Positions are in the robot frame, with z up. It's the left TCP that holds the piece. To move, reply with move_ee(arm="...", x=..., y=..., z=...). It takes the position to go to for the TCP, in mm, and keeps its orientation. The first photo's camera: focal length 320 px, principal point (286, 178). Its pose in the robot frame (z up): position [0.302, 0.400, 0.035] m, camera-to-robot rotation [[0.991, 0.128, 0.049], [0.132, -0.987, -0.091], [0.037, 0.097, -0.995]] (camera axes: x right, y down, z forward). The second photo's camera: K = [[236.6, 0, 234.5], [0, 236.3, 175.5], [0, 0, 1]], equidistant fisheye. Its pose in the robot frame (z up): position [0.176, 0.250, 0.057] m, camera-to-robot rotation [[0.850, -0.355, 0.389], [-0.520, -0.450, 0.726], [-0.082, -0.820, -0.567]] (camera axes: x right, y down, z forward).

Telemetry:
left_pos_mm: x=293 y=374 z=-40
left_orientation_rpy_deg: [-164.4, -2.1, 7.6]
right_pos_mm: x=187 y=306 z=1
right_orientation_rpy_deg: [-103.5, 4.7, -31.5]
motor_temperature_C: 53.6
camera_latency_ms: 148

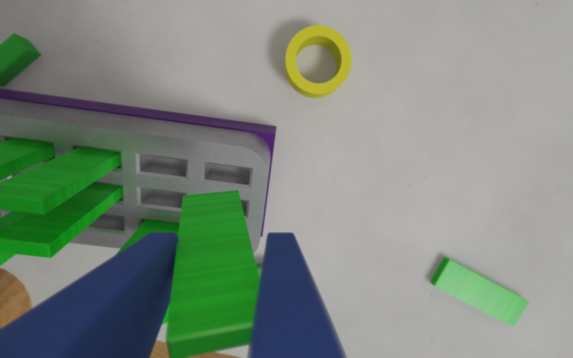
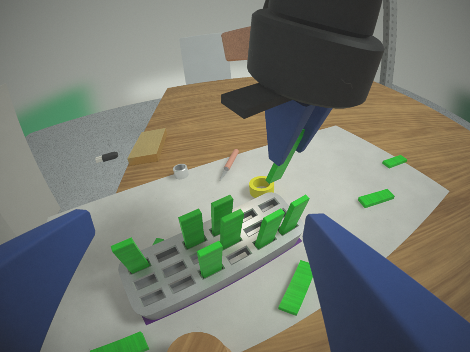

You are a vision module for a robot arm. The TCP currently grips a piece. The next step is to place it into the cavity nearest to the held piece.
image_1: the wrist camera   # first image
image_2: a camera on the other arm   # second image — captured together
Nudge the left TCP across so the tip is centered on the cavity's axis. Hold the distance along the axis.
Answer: move_ee(arm="left", x=292, y=370, z=-41)

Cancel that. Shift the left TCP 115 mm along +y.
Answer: move_ee(arm="left", x=293, y=489, z=-40)
